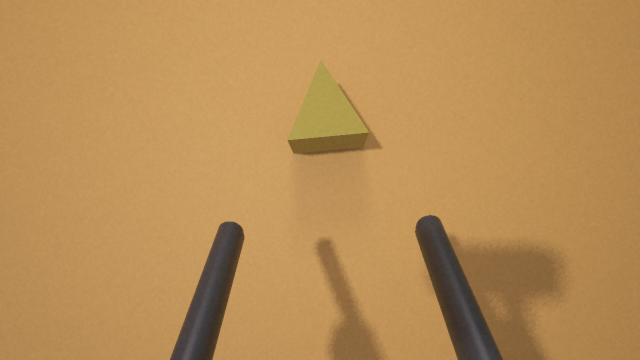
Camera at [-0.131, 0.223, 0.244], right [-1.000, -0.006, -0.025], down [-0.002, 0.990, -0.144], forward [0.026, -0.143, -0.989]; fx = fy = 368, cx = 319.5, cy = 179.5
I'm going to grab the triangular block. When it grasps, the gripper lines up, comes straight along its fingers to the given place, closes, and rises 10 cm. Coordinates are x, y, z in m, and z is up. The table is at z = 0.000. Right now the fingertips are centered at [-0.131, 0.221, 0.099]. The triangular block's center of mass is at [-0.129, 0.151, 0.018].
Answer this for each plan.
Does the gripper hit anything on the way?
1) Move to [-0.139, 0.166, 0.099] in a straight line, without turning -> No.
